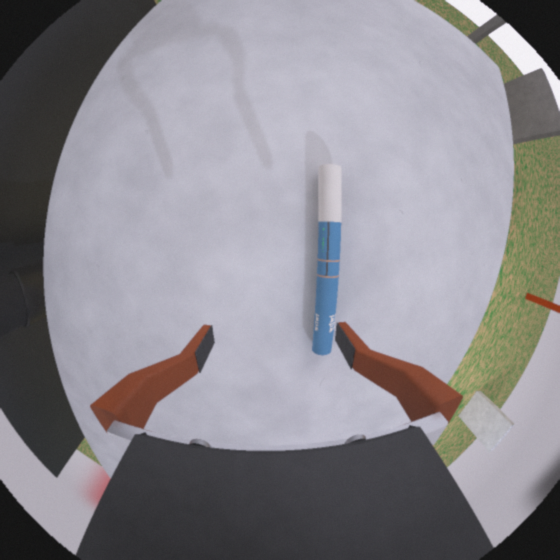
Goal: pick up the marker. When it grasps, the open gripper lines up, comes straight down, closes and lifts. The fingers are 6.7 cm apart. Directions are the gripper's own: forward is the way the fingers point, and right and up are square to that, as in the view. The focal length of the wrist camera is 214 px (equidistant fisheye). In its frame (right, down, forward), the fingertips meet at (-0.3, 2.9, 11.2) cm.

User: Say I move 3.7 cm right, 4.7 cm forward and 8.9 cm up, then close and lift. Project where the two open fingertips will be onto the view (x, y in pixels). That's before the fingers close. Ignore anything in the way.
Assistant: (276, 181) and (366, 186)

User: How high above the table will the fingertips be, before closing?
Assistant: 0.5 cm

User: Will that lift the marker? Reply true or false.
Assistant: true

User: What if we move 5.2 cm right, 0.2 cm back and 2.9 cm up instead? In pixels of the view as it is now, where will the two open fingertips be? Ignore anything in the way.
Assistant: (311, 282) and (421, 279)

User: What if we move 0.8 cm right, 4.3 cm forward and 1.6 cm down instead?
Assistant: (240, 327) and (329, 324)
